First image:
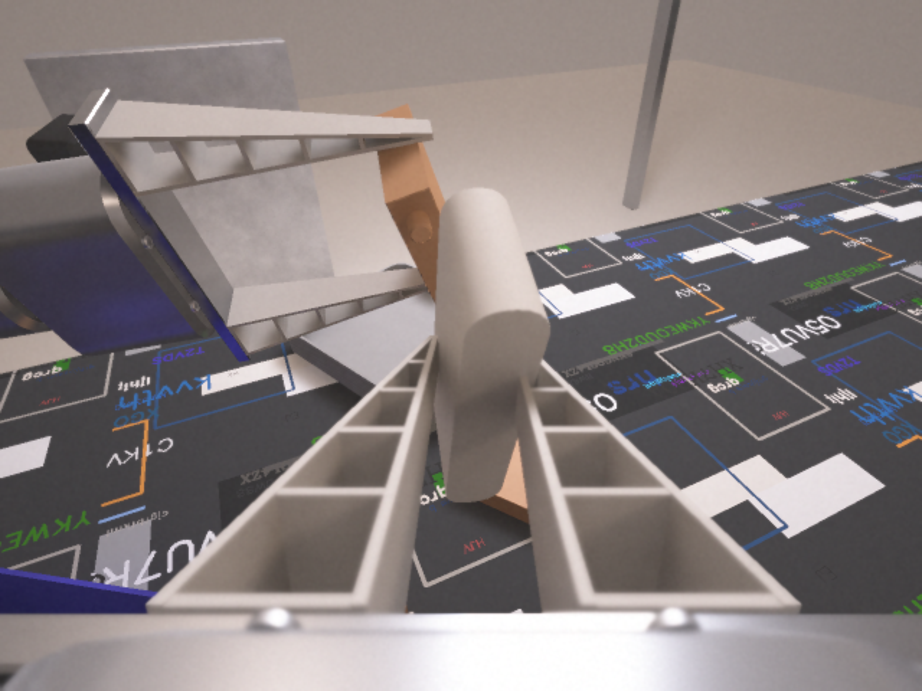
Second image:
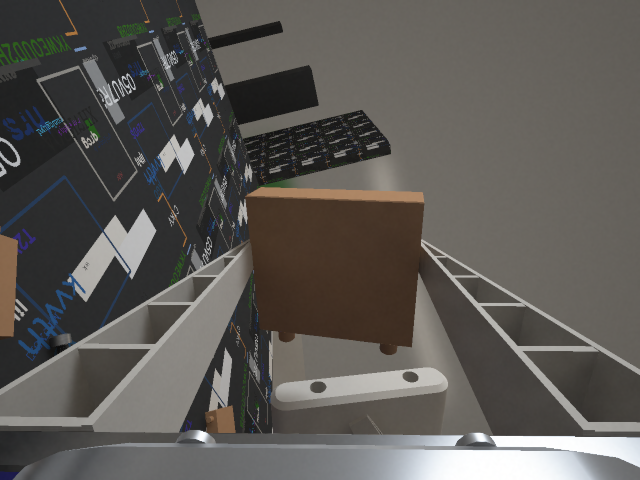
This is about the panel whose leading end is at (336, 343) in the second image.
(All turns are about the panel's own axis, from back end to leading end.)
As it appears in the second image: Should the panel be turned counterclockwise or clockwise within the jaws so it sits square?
counterclockwise
